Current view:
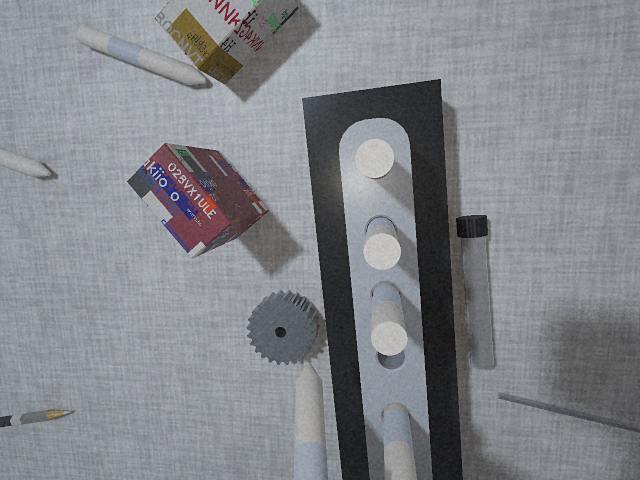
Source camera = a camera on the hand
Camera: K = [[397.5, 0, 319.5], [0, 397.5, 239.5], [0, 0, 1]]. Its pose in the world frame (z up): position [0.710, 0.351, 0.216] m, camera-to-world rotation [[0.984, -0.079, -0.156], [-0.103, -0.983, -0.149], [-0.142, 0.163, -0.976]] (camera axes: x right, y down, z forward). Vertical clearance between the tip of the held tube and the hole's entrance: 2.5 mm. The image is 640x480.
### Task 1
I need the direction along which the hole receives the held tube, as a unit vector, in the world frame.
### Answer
[0.00, 0.00, -1.00]

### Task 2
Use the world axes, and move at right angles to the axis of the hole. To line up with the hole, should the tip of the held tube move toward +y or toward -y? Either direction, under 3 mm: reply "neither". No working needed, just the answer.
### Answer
neither

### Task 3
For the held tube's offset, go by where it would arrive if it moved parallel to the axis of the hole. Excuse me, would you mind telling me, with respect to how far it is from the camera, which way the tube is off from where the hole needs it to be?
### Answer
Too far from the camera

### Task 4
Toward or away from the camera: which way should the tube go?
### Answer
Toward the camera

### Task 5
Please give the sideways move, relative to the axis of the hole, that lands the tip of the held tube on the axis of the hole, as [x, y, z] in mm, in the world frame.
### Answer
[31.8, 0.9, 0.0]

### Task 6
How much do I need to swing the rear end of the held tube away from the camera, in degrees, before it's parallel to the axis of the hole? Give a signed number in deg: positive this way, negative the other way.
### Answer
-17

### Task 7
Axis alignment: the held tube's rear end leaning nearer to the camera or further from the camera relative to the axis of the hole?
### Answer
Further

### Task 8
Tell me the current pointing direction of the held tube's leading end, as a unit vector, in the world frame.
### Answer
[-0.14, 0.33, -0.93]

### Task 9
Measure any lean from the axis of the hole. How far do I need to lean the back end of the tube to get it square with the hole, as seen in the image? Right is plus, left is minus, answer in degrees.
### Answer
-12°

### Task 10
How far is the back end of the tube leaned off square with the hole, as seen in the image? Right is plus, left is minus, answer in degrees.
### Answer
12°

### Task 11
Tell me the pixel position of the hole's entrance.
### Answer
(391, 357)

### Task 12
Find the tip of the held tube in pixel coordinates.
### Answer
(308, 365)

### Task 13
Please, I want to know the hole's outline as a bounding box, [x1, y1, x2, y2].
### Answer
[377, 344, 405, 370]

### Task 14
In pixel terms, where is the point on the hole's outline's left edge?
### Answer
(377, 355)

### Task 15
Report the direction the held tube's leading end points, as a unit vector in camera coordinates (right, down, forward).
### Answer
[-0.04, -0.47, 0.88]

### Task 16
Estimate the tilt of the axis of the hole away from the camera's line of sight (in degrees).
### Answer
26

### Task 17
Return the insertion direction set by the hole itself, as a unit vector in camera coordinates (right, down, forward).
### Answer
[0.14, -0.16, 0.98]

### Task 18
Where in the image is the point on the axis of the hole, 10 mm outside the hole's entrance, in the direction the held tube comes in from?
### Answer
(392, 370)

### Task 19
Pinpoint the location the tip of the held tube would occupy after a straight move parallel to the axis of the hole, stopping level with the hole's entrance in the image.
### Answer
(309, 362)

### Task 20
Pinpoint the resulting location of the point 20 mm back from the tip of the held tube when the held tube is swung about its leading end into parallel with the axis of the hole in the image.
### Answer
(298, 393)

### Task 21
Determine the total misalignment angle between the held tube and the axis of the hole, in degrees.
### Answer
21
